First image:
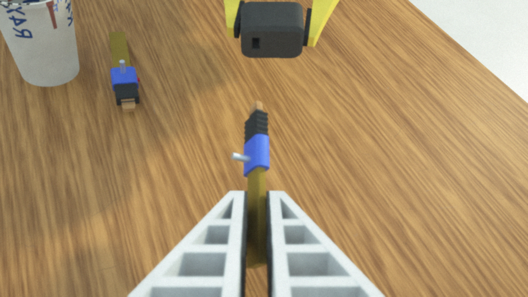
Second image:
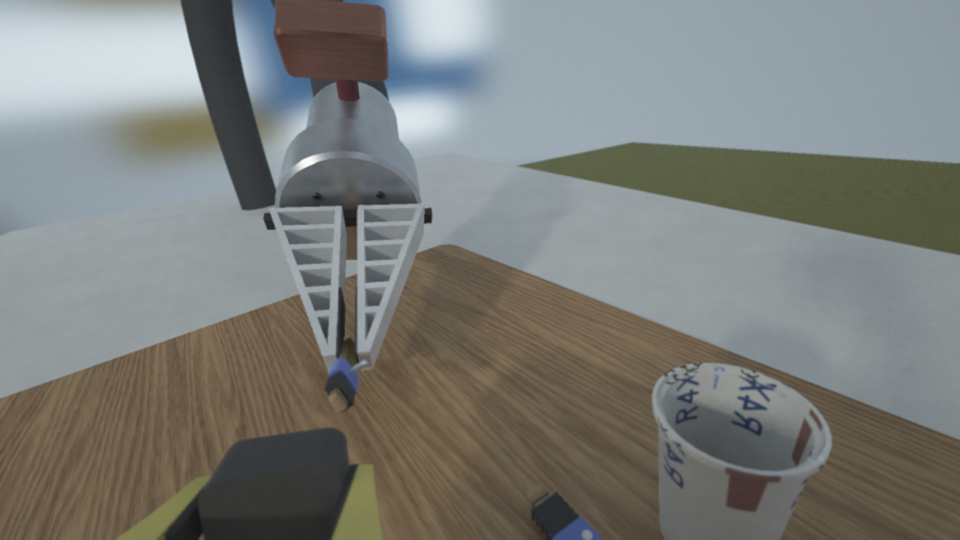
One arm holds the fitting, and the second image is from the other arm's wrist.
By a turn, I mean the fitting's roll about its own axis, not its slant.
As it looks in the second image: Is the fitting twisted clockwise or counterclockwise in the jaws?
Counterclockwise
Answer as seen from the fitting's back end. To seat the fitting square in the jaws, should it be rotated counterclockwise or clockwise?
Counterclockwise
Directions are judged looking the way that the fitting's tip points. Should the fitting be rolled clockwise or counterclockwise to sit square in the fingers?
Counterclockwise
